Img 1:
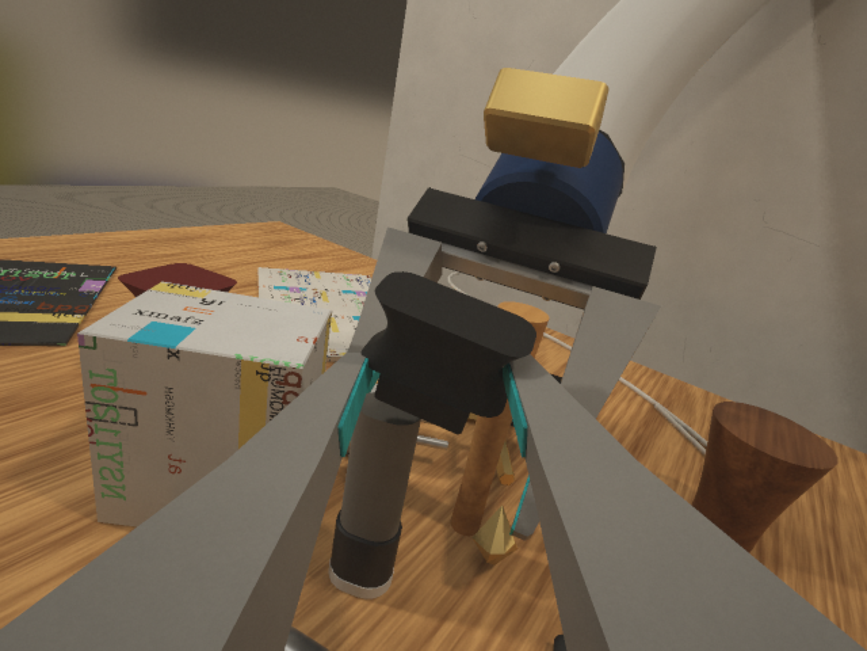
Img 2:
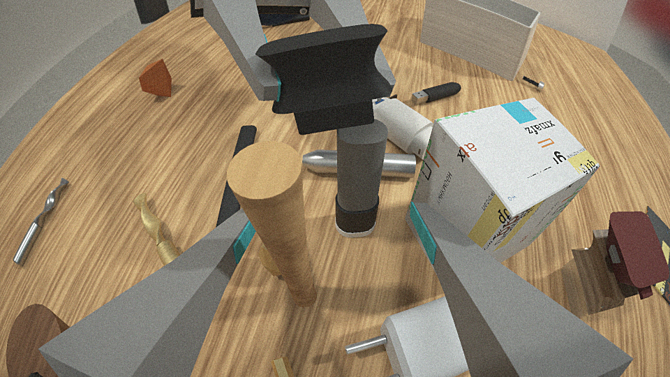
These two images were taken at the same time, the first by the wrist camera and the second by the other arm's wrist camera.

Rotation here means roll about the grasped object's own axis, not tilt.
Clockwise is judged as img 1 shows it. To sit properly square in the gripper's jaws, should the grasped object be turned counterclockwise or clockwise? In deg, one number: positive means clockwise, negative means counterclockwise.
-17
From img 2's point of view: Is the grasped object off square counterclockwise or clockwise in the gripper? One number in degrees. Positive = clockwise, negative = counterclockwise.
17
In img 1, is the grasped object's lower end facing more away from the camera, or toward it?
away
